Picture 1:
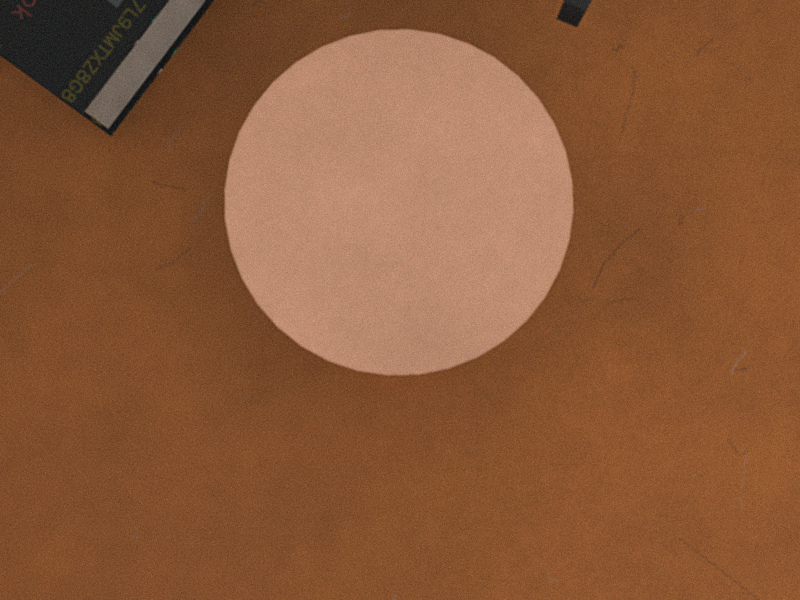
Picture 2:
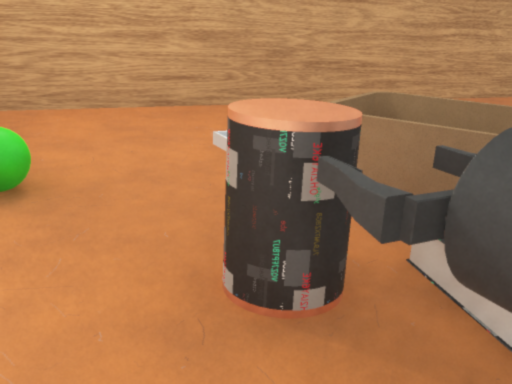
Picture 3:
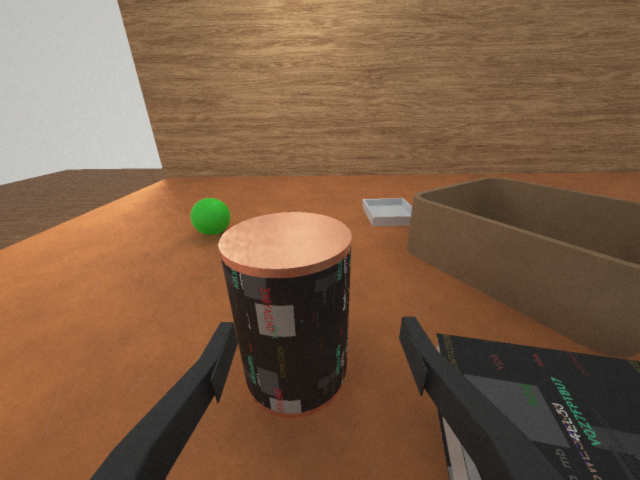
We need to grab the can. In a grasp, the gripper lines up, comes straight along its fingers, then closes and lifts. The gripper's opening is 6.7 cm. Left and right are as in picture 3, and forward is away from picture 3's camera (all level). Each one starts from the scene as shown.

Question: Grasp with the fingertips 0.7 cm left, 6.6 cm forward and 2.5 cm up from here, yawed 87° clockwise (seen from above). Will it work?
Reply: No

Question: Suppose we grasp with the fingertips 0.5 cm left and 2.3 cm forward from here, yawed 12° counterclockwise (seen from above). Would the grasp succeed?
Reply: No

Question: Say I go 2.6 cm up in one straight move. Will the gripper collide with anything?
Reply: No.

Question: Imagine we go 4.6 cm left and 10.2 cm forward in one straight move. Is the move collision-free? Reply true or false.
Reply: false

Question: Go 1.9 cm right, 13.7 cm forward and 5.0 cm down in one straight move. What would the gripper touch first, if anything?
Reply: The can

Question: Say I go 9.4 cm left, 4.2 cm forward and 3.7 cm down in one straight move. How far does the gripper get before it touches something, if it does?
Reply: About 5.3 cm
